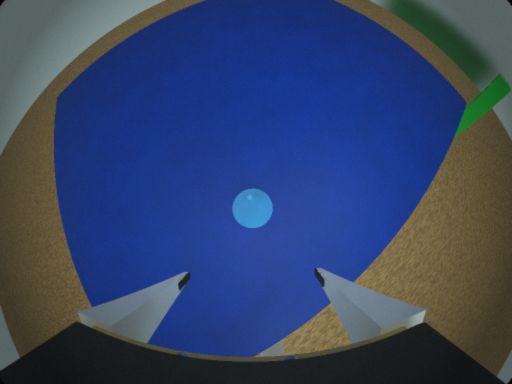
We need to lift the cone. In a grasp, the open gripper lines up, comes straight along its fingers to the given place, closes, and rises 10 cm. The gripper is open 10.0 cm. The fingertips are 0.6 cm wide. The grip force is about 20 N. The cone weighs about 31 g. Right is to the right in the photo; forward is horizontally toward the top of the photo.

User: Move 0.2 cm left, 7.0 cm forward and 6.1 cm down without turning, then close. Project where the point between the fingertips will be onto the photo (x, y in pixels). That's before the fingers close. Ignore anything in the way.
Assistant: (252, 205)

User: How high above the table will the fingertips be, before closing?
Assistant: 1.4 cm

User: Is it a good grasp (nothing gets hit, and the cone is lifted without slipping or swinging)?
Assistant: Yes

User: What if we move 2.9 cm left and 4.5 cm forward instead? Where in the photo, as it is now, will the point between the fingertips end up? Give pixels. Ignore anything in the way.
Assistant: (216, 219)

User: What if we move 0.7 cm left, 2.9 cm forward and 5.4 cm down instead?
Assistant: (247, 241)

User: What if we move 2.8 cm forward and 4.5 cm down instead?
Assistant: (253, 242)

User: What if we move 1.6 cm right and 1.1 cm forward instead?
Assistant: (272, 262)

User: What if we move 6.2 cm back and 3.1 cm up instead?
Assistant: (249, 364)

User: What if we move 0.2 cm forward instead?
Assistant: (251, 273)
